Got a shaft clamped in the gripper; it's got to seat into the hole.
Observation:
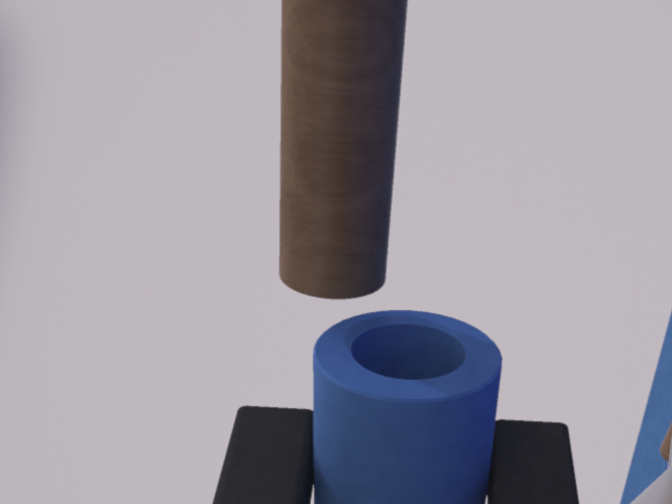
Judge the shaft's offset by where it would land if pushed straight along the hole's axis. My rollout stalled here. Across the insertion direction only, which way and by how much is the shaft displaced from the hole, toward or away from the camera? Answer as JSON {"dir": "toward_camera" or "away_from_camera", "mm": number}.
{"dir": "away_from_camera", "mm": 12.1}

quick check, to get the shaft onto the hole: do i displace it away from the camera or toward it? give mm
toward the camera, 12.1 mm

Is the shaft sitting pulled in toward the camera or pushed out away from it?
Pushed out away from the camera, 12.1 mm.

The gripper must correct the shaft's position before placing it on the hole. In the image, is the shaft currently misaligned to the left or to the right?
To the left

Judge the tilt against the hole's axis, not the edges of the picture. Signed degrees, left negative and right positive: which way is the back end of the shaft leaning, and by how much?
+2°

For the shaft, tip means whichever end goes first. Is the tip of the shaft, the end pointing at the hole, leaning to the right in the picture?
No

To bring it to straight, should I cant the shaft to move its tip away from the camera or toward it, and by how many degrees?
Tip toward the camera, 2°

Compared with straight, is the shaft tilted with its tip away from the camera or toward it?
It's tilted with its tip away from the camera.

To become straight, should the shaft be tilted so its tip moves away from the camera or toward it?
It should be tilted so its tip moves toward the camera.
